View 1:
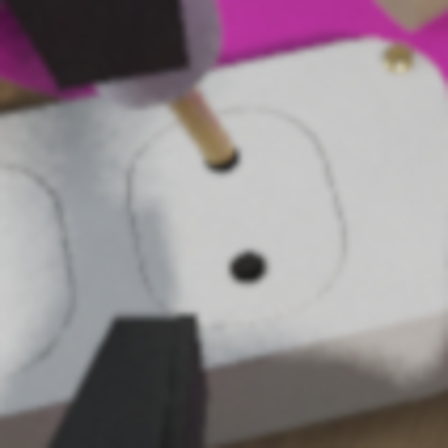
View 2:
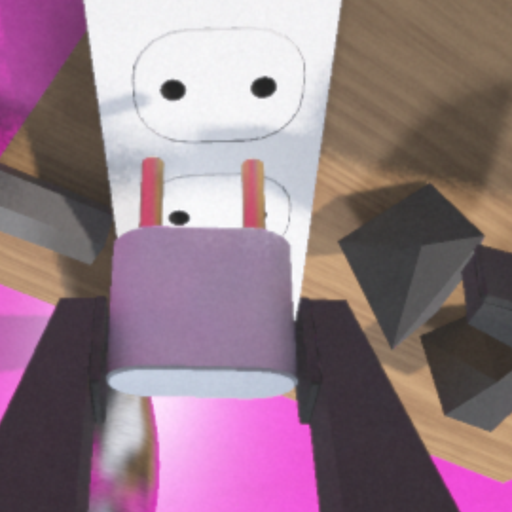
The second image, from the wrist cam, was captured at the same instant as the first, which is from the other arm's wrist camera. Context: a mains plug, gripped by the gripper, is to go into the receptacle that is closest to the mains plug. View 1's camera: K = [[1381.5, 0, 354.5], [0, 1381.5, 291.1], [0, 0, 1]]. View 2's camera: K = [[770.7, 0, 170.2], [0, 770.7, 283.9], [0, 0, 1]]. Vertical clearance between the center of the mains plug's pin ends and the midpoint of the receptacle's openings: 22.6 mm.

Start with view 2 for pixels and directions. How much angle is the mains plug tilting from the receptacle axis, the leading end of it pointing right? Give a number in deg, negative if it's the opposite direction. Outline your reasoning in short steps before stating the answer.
Leading end at x=202, y=162
30 mm back along its center line: x=201, y=305
If it were straight, that would be at x=206, y=283
The difference has a component of 6.3 px left
At about 5.86 px/mm, that's 6.3 / 5.86 = 1.1 mm
Its back end leans asin(1.1 / 30) = 2° that way, so its leading end points right
Answer: 2

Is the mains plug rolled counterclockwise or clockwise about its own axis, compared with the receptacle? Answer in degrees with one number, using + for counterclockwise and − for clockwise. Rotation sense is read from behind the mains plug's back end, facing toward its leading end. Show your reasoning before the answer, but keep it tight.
Across its leading end, its midline runs from x=142, y=161 to x=263, y=163
Matched to the receptacle, that would run from x=142, y=162 to x=263, y=161
So it's rolled about 3° clockwise
Answer: -3

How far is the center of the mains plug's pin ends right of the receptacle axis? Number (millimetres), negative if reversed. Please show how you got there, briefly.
Leading end at x=202, y=162, receptacle at x=218, y=88
Gap along the axis ≈ 22.6 mm
Pushed straight in, it lands at x=200, y=89
Its miss has a component of 17.8 px left
Scale that way ≈ 4.77 px/mm
Offset = 17.8 / 4.77 = 3.7 mm
Answer: -3.7

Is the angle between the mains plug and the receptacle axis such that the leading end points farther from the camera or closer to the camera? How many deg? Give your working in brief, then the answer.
Leading end at x=202, y=162
30 mm back along its center line: x=201, y=305
If it were straight, that would be at x=206, y=283
The difference has a component of 26.8 px farther from the camera
At about 3.65 px/mm, that's 26.8 / 3.65 = 7.3 mm
Its back end leans asin(7.3 / 30) = 14° that way, so its leading end points closer to the camera
Answer: 14 degrees closer

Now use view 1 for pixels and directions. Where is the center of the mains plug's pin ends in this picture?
x=208, y=91

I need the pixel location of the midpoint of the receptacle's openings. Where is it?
x=235, y=211

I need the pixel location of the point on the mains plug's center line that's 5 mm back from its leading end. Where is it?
x=193, y=69

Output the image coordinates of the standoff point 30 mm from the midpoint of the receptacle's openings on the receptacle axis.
x=207, y=77

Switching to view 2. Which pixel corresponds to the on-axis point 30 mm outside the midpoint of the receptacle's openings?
x=223, y=188

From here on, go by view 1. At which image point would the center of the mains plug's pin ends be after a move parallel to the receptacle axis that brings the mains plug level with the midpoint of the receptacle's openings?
x=229, y=190
